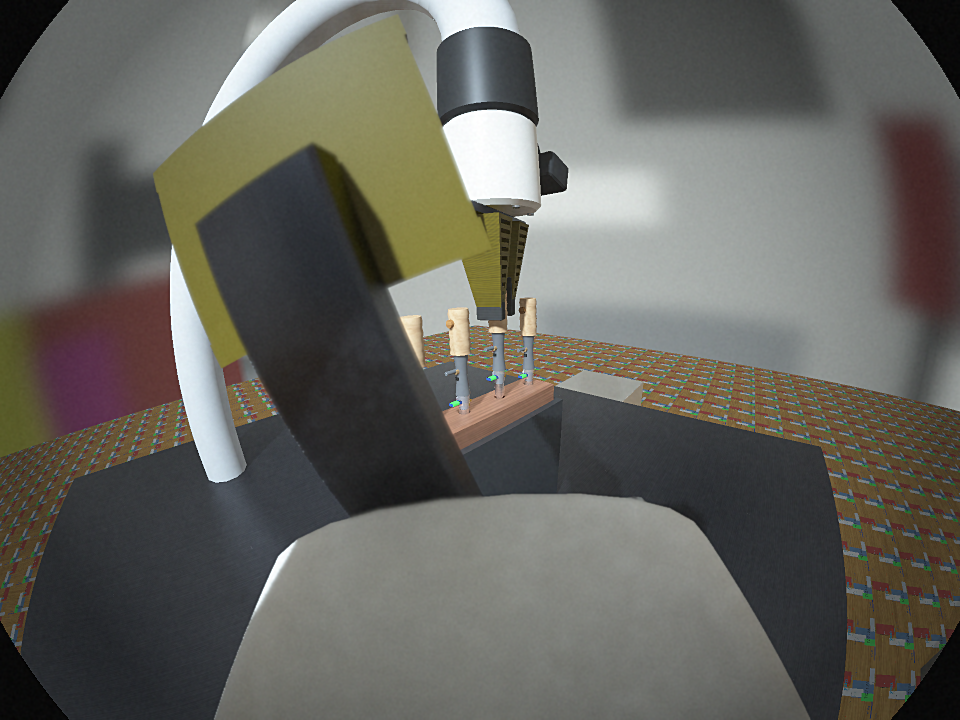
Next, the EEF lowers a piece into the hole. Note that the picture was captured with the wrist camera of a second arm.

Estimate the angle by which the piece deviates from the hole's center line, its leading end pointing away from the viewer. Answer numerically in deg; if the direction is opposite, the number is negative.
0
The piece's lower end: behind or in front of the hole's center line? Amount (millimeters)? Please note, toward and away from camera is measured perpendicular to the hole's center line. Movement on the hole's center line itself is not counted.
3 mm in front
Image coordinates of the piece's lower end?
(499, 397)
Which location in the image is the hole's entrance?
(499, 396)
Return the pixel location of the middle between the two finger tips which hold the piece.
(496, 317)
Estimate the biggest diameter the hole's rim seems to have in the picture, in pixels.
10
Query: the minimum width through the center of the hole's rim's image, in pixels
4
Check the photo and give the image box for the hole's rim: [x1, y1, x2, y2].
[494, 394, 504, 398]
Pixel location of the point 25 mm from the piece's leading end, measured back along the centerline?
(498, 364)
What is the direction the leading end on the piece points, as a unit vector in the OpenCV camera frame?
[0.04, 0.96, 0.27]
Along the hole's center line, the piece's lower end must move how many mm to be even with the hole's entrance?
0 mm
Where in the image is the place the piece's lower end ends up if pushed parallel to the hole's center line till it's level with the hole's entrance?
(499, 397)
